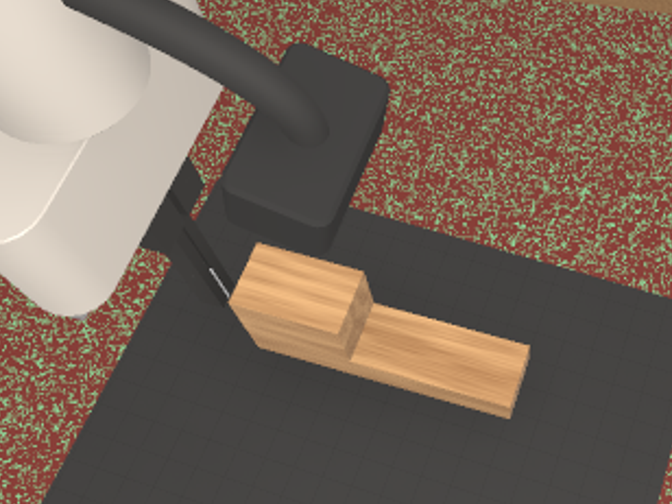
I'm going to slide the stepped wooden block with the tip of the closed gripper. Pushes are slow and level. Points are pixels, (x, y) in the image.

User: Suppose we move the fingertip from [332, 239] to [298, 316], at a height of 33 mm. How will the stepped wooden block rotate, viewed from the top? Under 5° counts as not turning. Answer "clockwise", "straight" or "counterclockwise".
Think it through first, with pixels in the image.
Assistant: In the image, it goes mostly down.
The center of mass is at [355, 328]. Projected to the push's height, it's at [350, 316].
The push's line passes left of the center of mass.
Pushing down, left of the center of mass, turns it counterclockwise.
Answer: counterclockwise
